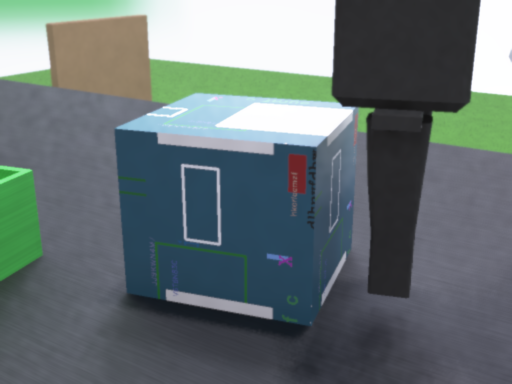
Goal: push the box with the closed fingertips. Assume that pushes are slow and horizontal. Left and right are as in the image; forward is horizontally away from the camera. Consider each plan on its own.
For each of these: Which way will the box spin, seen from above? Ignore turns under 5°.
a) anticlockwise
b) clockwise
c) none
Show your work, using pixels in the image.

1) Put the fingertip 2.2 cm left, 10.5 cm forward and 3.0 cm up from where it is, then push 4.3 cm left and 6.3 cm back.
Center of mass: [246, 195]
Path: [319, 156] to [244, 192]
The line of the push goes through the center of mass.
That leaves almost no lever to turn it.
Answer: c

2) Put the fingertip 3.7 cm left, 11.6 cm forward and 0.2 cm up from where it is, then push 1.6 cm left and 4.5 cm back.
Center of mass: [246, 195]
Path: [291, 195] to [267, 223]
Looking along the push, its line passes 0.1 cm left of the center of mass.
That leaves almost no lever to turn it.
Answer: c

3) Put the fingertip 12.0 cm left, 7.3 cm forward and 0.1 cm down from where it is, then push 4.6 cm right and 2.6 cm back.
Center of mass: [246, 195]
Path: [147, 227] to [227, 246]
Looking along the push, its line passes 0.1 cm right of the center of mass.
That leaves almost no lever to turn it.
Answer: c
